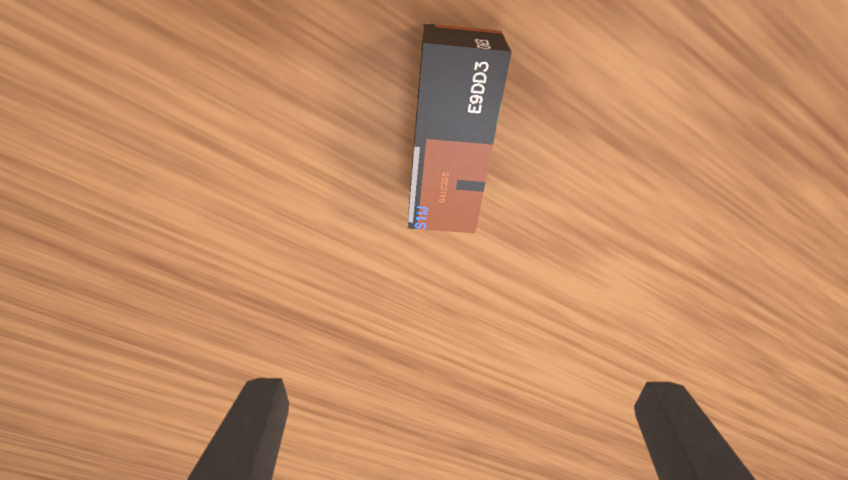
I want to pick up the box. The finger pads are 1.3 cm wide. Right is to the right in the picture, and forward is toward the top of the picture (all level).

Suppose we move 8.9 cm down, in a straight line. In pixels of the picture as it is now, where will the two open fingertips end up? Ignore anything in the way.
[341, 188] and [554, 191]

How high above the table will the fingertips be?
4.1 cm

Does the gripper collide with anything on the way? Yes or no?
No
